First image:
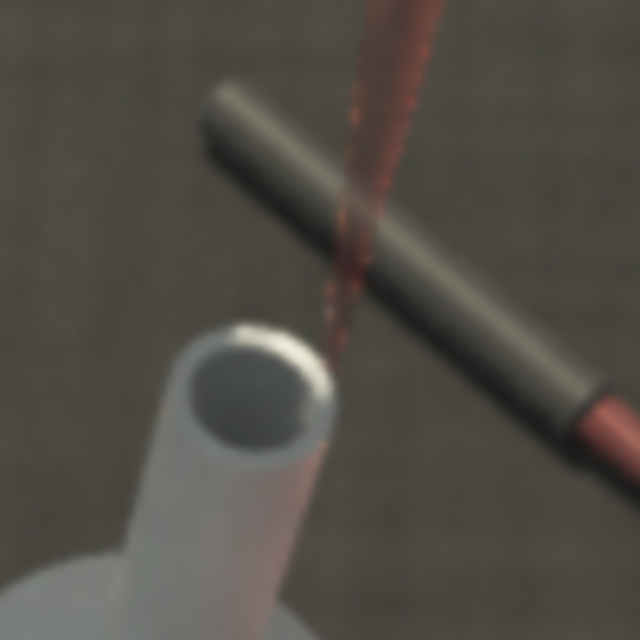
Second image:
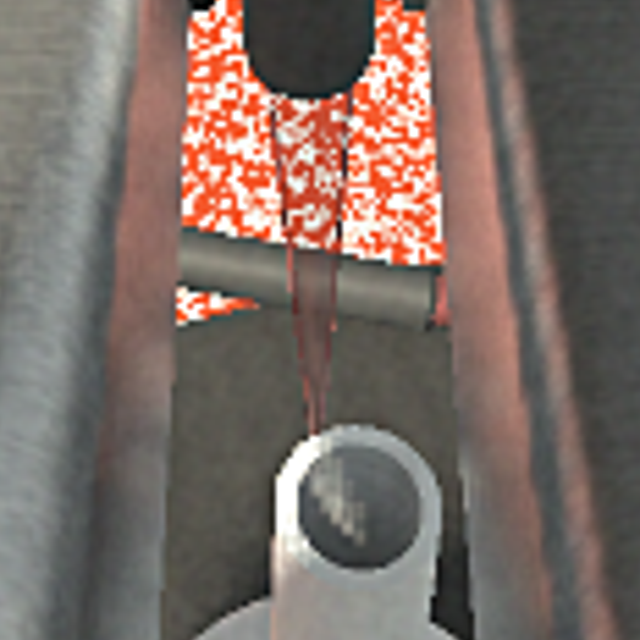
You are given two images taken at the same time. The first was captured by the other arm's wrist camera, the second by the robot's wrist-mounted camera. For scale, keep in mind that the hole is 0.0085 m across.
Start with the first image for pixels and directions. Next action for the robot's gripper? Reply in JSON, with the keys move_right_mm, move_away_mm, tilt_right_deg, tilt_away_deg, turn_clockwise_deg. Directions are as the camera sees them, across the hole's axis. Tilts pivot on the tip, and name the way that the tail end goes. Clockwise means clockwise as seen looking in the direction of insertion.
{"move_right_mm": -4.1, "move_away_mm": -2.5, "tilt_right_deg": 4, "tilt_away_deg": -3, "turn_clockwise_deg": 0}
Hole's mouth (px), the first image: [252, 397]
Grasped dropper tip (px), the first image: [328, 364]
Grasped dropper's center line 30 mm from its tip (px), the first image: [392, 57]
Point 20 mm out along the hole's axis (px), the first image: [305, 220]
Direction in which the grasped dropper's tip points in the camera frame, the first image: [-0.10, 0.63, 0.77]
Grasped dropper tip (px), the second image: [315, 428]
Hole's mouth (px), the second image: [358, 506]
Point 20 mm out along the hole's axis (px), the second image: [373, 344]
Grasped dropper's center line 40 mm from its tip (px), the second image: [310, 103]
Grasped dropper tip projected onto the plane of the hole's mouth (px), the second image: [314, 448]
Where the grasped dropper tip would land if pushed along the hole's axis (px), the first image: [321, 386]
